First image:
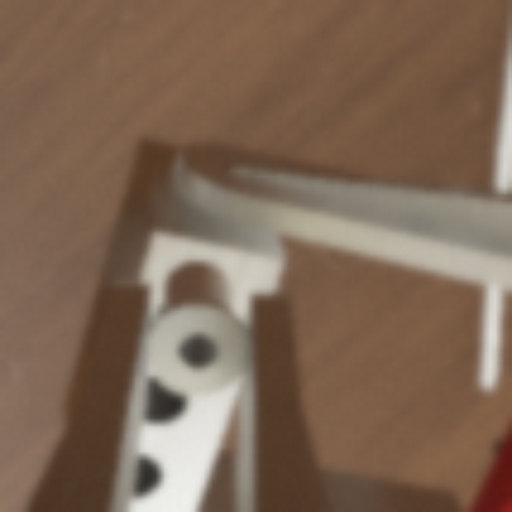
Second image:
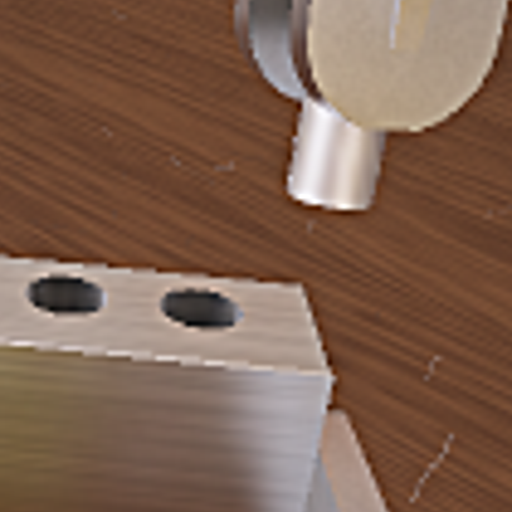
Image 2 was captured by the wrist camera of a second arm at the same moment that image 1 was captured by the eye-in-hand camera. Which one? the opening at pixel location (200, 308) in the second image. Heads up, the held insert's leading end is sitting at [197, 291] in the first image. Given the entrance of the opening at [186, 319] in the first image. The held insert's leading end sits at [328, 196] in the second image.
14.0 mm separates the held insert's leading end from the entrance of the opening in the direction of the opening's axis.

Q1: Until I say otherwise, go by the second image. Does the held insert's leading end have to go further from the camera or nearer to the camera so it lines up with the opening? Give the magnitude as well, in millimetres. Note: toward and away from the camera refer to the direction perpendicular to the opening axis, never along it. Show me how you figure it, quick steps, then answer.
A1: The second image: leading end at [328, 196], opening at [200, 308]
The first image: leading end at [197, 291], opening at [186, 319]
Let g be the gap along the axis, d the offset away from the second image's camera, and s the offset to the right in the second image
s ≈ 12.0 mm
In the second image it looks 14.9 mm out along the axis: 0.89 g + 0.46 d - 0.02 s = 14.9
In the first image it looks 2.1 mm across the axis (right is positive): -0.82 d + 0.58 s = 2.1
Solving: g = 13.9 mm, d = 5.9 mm
So: Nearer, 5.9 mm

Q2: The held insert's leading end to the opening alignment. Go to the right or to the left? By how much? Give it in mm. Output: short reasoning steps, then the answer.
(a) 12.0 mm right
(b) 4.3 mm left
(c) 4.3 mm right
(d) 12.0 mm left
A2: Leading end at [328, 196], opening at [200, 308]
Gap along the axis ≈ 14.0 mm
Pushed straight in, it lands at [306, 304]
Its miss has a component of 103.9 px to the right
Scale that way ≈ 8.68 px/mm
Offset = 103.9 / 8.68 = 12.0 mm
So: d

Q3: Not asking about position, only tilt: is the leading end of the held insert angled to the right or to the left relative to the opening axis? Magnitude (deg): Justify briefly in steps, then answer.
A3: Leading end at [328, 196]
10 mm back along its center line: [346, 110]
If it were straight, that would be at [345, 112]
The difference has a component of 1.1 px to the right
At about 9.38 px/mm, that's 1.1 / 9.38 = 0.1 mm
Its back end leans asin(0.1 / 10) = 1° that way, so its leading end points to the left
So: Left, 1°

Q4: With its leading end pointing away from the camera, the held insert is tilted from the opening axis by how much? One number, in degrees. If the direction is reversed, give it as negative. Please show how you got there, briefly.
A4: If it were straight, the held insert would be seen about 69° from end-on
It's seen about 76° from end-on
Its back end leans 76 - 69 = 7° further from the camera, so its leading end points nearer to the camera
So: -7
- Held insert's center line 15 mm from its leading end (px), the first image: [198, 346]
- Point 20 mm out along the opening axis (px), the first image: [200, 396]
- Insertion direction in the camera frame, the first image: [-0.09, -0.42, 0.90]
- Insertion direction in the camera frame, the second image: [-0.07, 0.90, 0.43]
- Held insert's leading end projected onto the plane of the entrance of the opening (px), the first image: [187, 243]

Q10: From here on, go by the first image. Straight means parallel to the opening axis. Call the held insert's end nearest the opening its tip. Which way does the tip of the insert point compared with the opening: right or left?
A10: Right

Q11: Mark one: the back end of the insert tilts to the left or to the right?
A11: left
